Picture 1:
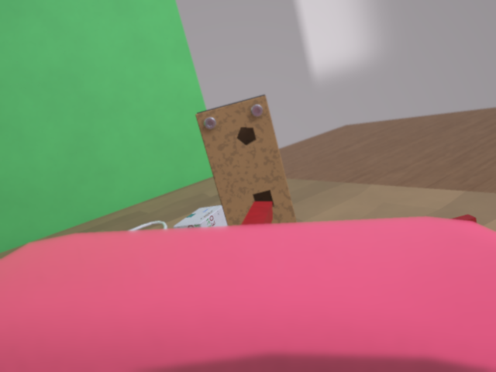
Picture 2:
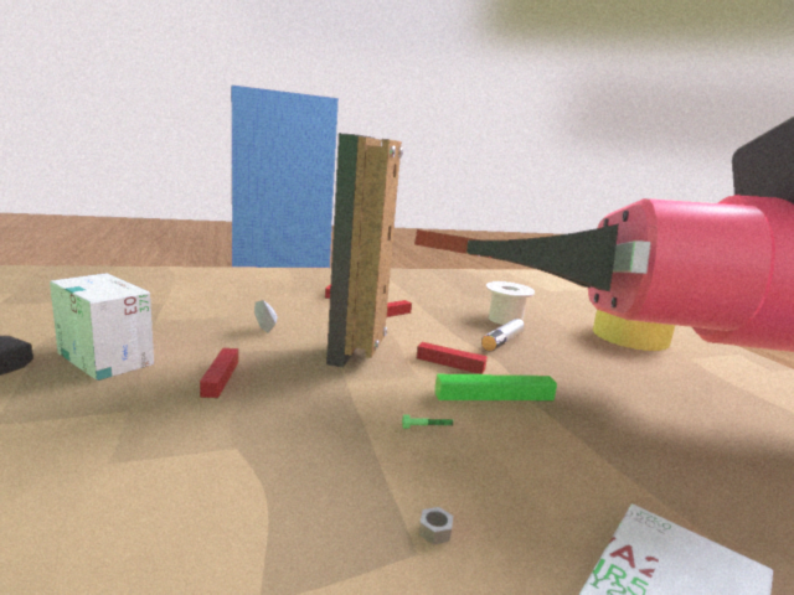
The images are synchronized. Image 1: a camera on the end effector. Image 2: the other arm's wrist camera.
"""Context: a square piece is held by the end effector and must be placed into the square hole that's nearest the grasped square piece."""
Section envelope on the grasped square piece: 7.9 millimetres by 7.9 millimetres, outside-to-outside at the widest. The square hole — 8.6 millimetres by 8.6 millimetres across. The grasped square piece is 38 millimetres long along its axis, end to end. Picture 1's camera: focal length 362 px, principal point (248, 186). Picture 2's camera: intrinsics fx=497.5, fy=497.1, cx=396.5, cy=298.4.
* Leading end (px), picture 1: (263, 210)
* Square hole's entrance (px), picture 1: (263, 200)
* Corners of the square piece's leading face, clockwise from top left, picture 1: (254, 201), (272, 201), (272, 218), (254, 218)
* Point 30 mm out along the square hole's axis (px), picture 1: (268, 219)
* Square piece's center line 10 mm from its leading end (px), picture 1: (259, 218)
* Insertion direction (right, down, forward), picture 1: [-0.02, -0.21, 0.98]
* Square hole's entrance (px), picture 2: (389, 233)
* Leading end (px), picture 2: (417, 237)
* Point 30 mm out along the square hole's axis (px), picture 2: (446, 240)
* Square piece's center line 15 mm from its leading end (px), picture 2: (445, 242)
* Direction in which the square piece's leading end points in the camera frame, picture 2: [-0.91, -0.20, 0.36]
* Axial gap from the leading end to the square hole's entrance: 15 mm
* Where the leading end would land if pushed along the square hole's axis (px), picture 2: (389, 234)
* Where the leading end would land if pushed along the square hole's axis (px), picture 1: (261, 201)

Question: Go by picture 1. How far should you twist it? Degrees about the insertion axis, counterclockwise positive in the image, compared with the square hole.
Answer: +12.2

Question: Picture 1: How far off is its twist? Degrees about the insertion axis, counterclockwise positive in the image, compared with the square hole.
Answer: -12.2

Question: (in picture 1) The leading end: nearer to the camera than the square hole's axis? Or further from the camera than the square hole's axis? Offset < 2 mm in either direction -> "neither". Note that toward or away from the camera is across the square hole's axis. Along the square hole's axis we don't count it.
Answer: neither

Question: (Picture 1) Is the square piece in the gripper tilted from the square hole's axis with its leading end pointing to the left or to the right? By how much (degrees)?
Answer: 12.8 deg right

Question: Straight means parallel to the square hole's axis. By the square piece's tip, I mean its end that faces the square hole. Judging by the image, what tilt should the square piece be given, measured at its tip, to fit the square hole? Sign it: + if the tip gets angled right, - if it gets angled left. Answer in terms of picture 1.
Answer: -12.8°
